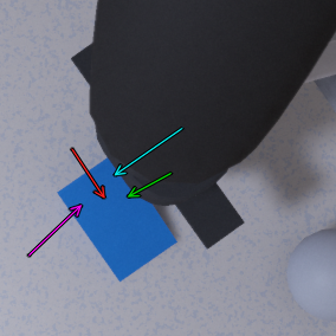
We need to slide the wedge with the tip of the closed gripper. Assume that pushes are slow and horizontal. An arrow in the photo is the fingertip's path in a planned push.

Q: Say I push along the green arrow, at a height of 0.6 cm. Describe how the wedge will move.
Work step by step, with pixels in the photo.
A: The push goes from (171, 173) to (128, 196).
In the photo, it goes mostly left.
The center of mass is at (110, 206).
The push's line passes through the center of mass.
Pushing left, through the center of mass, slides it with almost no turn.
Answer: It slides along with almost no turn.
